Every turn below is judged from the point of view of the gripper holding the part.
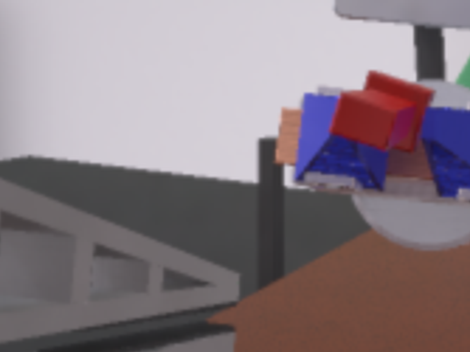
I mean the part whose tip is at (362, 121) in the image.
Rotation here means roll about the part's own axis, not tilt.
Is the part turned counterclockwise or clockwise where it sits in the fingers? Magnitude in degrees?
counterclockwise, 12°
